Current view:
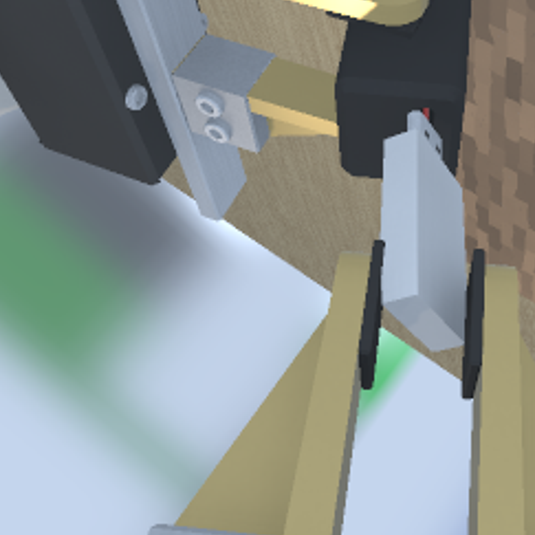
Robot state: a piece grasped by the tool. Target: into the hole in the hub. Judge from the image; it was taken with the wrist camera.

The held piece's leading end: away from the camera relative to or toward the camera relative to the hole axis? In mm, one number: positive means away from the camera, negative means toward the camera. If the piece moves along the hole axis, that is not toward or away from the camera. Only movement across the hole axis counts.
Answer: -2.3
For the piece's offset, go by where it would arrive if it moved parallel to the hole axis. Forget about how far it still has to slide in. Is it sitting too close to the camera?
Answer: Yes
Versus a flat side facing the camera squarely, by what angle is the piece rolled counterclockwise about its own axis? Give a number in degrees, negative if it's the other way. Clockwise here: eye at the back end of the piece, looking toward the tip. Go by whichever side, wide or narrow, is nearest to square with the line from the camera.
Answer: 26.4
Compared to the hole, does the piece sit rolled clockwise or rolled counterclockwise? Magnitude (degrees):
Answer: 29.0° counterclockwise
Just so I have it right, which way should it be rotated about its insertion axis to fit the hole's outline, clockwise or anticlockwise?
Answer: Clockwise
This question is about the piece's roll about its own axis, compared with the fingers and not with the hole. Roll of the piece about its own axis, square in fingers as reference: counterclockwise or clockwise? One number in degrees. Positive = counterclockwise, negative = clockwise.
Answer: 29.1
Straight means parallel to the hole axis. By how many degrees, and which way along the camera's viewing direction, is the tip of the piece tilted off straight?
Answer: 3.4° away from the camera
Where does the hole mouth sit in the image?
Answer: (424, 126)
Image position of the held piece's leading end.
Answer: (424, 128)
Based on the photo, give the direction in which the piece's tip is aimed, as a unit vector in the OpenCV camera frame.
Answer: [0.02, -0.76, 0.65]
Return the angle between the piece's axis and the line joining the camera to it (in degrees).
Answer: 46.3
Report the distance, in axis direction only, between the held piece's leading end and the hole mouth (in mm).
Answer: 2.3
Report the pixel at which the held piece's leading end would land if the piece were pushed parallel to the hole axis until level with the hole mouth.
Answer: (425, 116)
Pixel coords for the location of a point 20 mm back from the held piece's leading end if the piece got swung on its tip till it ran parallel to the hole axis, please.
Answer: (413, 242)
